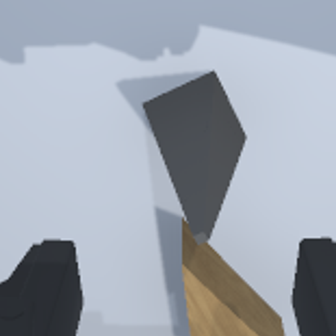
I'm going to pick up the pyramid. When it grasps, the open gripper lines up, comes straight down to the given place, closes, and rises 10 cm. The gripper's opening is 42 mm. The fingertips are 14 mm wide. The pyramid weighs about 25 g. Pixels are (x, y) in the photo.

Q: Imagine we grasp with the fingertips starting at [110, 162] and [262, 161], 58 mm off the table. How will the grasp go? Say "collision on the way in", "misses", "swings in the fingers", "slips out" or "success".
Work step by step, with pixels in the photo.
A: Way in: clear.
The fingers overlap it by 7 mm from their tips.
They meet a corner or a slope.
That's too steep for friction to hold.
Answer: slips out
